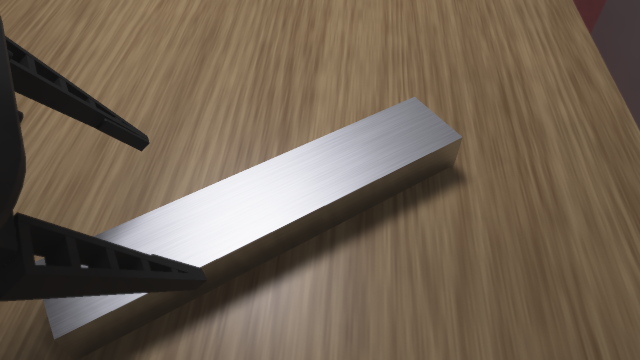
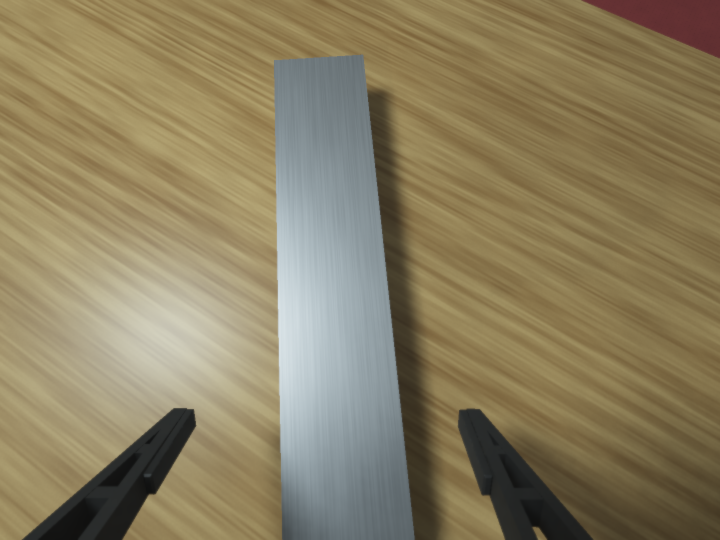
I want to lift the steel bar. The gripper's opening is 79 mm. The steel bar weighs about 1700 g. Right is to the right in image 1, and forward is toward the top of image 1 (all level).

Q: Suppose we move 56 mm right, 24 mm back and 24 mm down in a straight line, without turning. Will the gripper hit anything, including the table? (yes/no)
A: yes
